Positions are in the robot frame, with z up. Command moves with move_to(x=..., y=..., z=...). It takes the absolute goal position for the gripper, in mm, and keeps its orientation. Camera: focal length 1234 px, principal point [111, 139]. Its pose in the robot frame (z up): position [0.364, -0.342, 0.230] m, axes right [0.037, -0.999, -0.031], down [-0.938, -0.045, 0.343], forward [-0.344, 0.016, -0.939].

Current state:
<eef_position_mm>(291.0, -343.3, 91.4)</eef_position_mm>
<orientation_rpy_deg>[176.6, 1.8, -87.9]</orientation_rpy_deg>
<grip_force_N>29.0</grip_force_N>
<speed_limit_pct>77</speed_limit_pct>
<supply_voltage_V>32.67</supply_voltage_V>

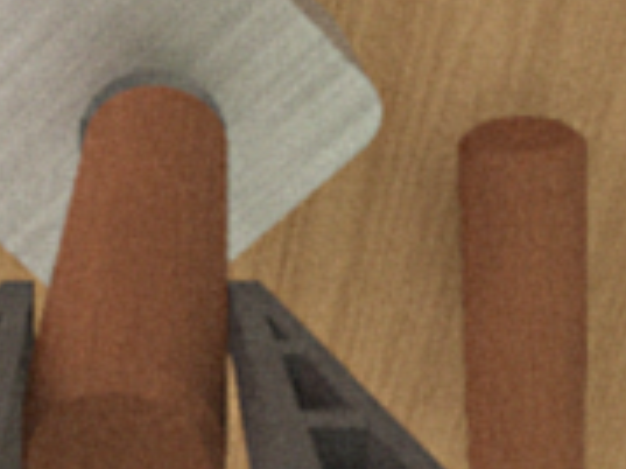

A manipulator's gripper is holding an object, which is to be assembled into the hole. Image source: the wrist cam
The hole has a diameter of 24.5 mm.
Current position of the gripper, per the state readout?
(291.0, -343.3, 91.4)
